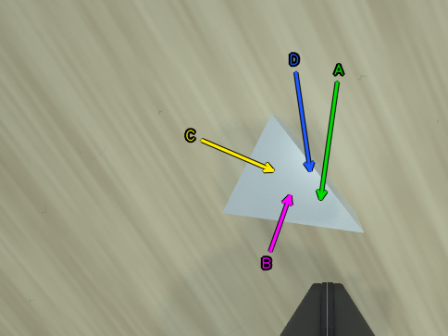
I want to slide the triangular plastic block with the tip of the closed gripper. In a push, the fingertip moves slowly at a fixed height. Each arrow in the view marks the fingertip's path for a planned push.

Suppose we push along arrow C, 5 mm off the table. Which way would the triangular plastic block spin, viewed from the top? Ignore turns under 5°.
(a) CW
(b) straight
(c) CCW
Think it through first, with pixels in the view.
The push goes from [202, 140] to [272, 170].
In the view, it goes mostly right.
The center of mass is at [292, 182]. Projected to the push's height, it's at [295, 179].
The push's line passes through the center of mass.
Pushing right, through the center of mass, slides it with almost no turn.
Answer: b
